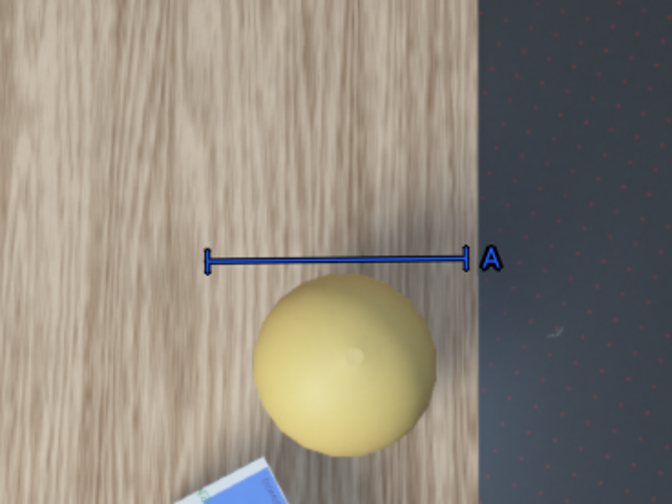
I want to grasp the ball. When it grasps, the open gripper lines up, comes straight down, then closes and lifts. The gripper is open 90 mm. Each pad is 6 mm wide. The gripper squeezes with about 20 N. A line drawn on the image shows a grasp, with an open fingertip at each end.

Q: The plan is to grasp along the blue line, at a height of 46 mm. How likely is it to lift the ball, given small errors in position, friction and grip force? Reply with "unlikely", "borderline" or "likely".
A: unlikely
